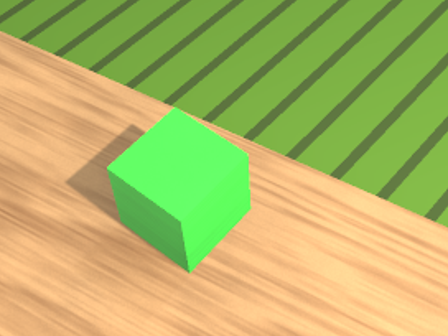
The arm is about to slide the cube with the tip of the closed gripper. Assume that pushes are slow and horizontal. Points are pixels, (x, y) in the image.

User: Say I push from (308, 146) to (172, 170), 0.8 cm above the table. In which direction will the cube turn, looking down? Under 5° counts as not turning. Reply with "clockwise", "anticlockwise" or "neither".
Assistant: anticlockwise
